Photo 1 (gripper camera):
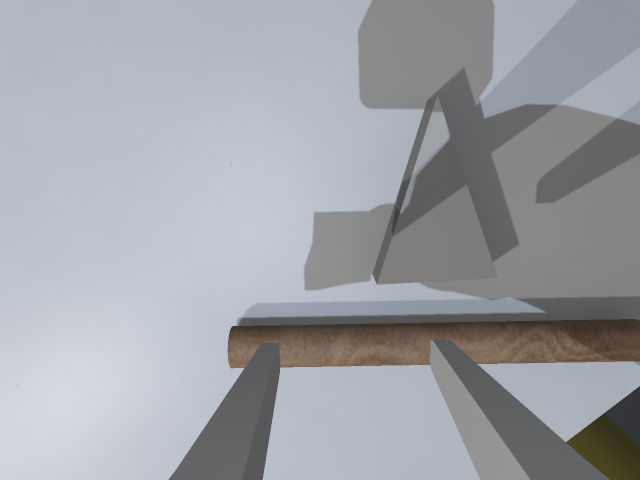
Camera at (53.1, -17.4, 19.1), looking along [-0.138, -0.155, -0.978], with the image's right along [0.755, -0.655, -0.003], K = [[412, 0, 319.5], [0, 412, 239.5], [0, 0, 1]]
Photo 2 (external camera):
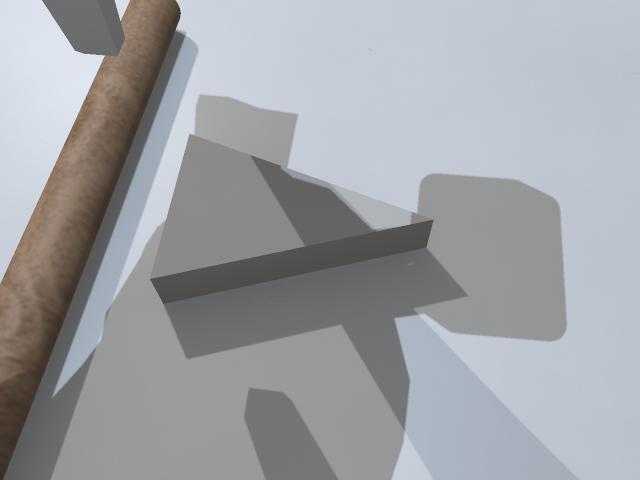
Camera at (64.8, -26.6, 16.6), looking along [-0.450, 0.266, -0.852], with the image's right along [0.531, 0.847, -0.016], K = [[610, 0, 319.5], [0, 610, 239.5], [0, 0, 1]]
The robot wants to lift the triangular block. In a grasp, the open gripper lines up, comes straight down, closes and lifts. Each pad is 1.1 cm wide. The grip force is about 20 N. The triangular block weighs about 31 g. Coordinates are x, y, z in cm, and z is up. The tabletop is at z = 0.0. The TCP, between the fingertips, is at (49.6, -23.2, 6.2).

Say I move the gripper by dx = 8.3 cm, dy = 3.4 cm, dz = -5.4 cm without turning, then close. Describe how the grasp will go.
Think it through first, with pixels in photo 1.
Open fingertips: (383, 121) and (503, 118)
Their height above the table: 0.9 cm
Way in: clear.
The fingers overlap it by 0.7 cm from their tips.
Width at the pads: 0.9 cm
Once gripped, the pads press on it about 20° from head-on.
Weight: about 31 g
Center of mass: (432, 220), 4.3 cm horizontally from the middle of where it's gripped
The pads can hold that.
Answer: It's held firmly, and lifts cleanly.
